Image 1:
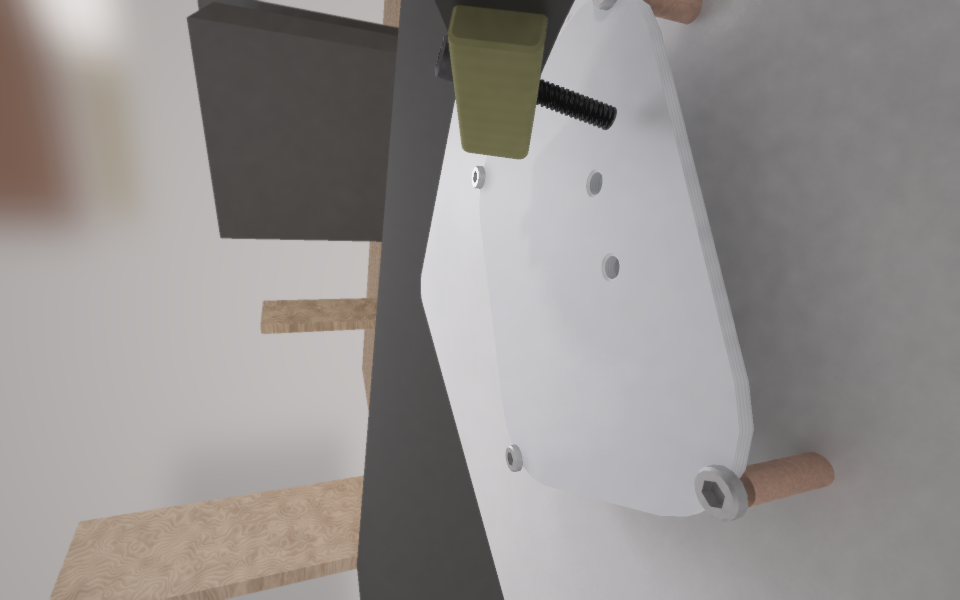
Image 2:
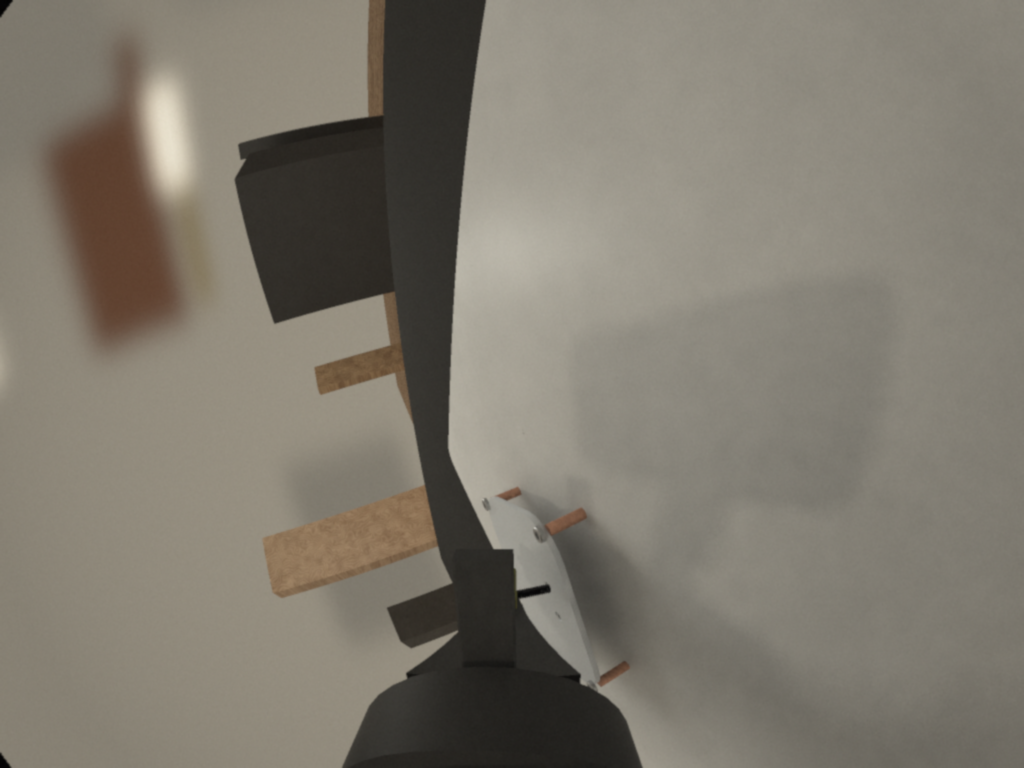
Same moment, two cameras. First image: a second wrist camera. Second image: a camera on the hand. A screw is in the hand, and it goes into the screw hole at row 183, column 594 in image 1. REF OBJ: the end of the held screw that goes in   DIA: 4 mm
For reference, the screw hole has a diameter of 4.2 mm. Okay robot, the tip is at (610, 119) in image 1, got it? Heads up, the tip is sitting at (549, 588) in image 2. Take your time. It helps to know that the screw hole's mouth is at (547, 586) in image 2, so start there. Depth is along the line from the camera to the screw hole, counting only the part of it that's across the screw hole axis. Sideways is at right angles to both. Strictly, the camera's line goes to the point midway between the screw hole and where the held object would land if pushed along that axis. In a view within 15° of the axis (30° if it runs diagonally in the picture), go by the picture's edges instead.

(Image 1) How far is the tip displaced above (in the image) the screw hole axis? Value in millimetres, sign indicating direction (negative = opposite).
11.1
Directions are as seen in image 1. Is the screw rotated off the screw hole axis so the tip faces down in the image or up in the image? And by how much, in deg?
11.4° down
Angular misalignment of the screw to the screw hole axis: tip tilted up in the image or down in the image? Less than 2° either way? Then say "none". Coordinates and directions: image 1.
Down
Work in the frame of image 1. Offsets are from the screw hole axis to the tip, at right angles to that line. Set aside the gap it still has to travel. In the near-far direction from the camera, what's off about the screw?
It's too near the camera.
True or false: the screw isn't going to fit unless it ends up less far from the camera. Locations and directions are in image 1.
False
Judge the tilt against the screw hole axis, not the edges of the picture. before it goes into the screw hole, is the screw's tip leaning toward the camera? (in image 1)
yes
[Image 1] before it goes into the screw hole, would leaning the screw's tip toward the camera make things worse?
yes
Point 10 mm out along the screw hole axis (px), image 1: (548, 179)
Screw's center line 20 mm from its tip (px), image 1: (501, 77)
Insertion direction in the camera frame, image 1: [0.93, -0.03, 0.35]
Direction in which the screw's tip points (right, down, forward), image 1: [0.94, 0.22, 0.25]
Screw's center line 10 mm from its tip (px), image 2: (525, 593)
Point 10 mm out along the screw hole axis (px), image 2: (527, 596)
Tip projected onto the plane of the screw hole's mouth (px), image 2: (556, 584)
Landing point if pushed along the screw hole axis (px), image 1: (626, 121)
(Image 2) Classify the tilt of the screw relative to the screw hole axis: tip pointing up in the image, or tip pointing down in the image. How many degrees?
14.4° down
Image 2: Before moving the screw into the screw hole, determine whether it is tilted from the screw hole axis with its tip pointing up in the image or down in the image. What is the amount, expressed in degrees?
14.4° down
